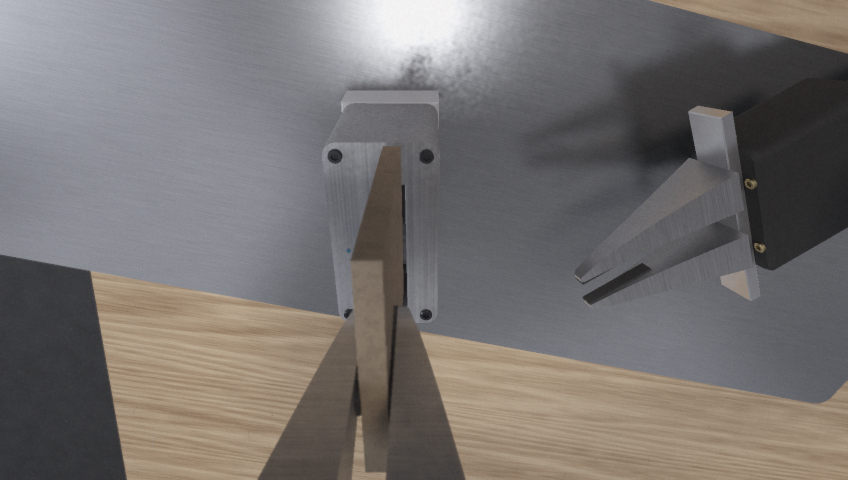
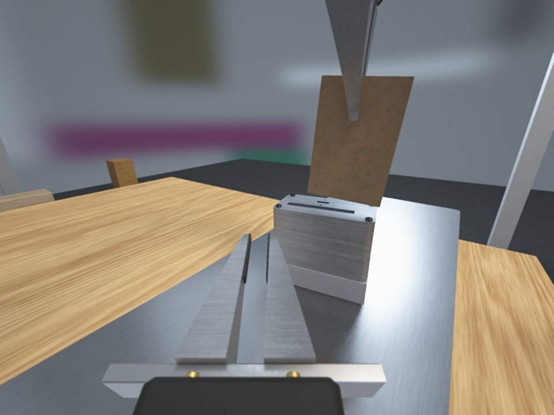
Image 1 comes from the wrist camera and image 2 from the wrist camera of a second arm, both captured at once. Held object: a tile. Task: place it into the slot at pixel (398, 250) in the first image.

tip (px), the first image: [393, 222]
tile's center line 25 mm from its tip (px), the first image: [390, 248]
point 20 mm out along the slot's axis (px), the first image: [395, 275]
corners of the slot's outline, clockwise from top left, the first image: [387, 185], [404, 185], [407, 307], [392, 307]
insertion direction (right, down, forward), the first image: [0.01, -0.51, 0.86]
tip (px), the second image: [342, 198]
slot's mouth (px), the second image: [319, 207]
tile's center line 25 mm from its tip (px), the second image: [347, 171]
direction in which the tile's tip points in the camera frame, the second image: [-0.07, 0.92, 0.39]
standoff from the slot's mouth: 11.0 mm
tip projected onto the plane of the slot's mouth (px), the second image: [341, 210]
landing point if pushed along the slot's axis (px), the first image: [395, 209]
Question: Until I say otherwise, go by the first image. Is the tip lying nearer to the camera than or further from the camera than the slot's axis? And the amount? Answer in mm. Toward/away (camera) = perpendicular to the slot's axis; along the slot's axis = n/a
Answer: nearer, 20.1 mm
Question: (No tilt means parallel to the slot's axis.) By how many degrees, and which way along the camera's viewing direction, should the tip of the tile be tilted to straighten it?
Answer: 5° toward the camera
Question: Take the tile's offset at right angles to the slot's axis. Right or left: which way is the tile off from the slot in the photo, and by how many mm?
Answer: Left, 3.2 mm
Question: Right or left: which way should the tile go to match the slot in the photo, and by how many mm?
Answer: Right, 3.2 mm
